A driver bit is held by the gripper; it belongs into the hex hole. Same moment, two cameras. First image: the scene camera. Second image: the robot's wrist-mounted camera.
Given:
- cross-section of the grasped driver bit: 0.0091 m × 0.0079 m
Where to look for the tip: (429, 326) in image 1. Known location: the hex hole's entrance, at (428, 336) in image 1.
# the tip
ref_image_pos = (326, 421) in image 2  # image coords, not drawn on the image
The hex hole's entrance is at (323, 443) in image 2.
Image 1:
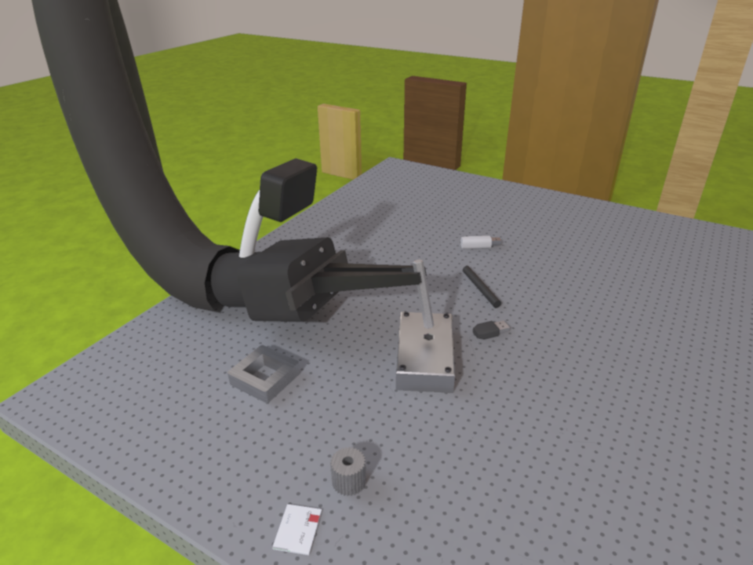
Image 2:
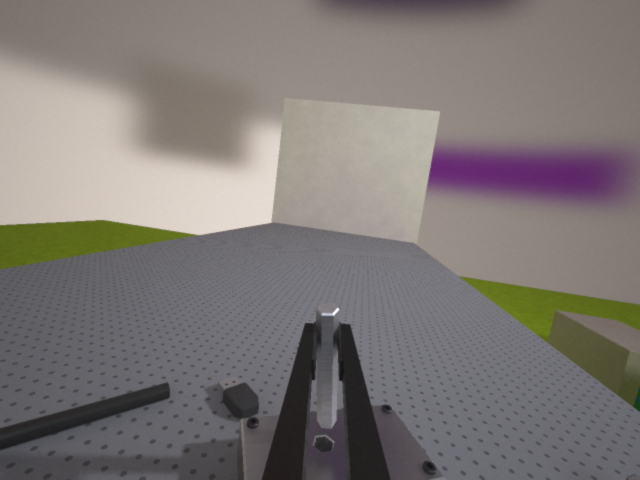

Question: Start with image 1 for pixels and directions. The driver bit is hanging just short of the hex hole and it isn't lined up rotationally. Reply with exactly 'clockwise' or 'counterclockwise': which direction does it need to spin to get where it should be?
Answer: counterclockwise
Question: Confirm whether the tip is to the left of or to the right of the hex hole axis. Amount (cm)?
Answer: 0.02 cm right
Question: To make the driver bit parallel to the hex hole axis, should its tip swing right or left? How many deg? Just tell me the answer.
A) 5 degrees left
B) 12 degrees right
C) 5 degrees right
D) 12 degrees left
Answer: D
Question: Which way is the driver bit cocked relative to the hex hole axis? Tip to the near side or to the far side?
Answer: Near side
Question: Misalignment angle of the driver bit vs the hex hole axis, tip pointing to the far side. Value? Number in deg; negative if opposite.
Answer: -11
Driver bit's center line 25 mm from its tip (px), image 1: (424, 301)
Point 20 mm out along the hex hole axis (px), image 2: (329, 404)
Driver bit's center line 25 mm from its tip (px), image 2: (327, 380)
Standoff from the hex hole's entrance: 1.14 cm
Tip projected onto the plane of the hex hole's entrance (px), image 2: (323, 442)
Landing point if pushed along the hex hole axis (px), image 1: (428, 336)
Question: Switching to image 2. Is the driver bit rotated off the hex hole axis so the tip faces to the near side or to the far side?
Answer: Far side
